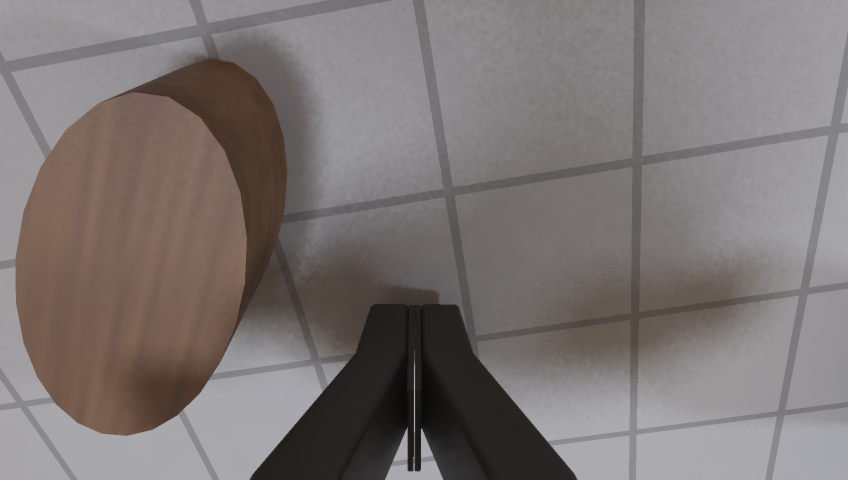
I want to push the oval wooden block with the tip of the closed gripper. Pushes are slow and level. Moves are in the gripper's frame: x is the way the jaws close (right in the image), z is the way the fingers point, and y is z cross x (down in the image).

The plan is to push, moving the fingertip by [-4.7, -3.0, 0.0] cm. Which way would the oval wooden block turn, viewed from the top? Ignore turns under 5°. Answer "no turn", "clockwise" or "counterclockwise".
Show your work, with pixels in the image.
The push goes from [414, 342] to [204, 234].
In the image, it goes mostly left.
The center of mass is at [166, 250]. Projected to the push's height, it's at [187, 227].
The push's line passes through the center of mass.
Pushing left, through the center of mass, slides it with almost no turn.
Answer: no turn
